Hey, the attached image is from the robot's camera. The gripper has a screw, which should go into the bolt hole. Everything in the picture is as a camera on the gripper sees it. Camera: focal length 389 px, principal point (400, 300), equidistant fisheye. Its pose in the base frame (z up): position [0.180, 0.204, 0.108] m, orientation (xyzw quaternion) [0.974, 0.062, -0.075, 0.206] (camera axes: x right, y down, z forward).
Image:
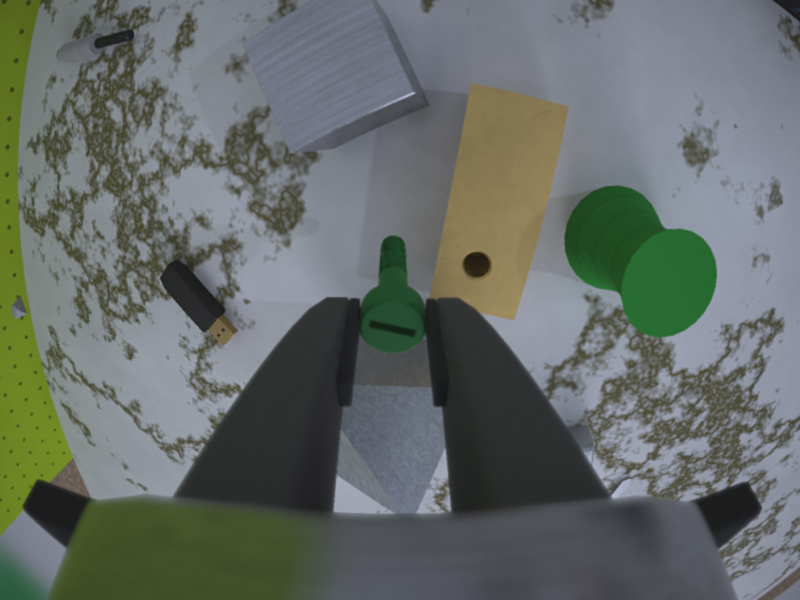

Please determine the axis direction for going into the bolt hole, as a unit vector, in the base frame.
[0.00, 0.00, -1.00]

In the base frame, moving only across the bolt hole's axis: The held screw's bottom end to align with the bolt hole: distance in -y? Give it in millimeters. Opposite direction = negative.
4.4

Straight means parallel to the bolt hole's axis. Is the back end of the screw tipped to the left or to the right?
right

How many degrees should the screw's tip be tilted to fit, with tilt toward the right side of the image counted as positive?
12°

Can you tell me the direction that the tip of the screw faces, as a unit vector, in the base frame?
[-0.19, 0.13, -0.97]

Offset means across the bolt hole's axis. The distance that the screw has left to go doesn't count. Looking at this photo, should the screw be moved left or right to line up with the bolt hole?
It should be moved right.

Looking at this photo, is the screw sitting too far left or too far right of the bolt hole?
It's sitting too far left.

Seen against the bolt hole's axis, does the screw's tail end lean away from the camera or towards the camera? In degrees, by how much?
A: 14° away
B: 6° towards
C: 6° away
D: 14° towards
C

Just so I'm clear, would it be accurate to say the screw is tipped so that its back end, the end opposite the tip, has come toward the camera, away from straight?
No

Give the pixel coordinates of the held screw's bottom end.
(393, 246)

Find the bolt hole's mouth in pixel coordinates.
(476, 265)

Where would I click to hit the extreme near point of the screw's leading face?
(396, 235)

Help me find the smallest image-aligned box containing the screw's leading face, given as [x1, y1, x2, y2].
[381, 235, 405, 257]

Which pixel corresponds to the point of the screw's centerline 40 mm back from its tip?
(392, 317)

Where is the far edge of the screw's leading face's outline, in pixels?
(390, 256)

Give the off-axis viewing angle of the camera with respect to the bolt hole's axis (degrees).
18°

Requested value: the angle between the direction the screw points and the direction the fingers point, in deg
0°

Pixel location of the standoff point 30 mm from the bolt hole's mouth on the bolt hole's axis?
(477, 301)

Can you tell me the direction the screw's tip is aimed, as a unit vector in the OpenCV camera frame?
[-0.01, -0.53, 0.85]

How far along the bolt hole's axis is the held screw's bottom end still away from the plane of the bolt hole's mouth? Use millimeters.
6.4 mm

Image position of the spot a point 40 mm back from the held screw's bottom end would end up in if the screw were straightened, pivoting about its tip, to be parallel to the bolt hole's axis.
(359, 293)

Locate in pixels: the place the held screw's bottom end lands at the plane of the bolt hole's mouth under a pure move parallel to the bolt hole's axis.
(396, 241)

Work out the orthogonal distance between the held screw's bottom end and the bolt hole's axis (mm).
27.7 mm

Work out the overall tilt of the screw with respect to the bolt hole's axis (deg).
13°
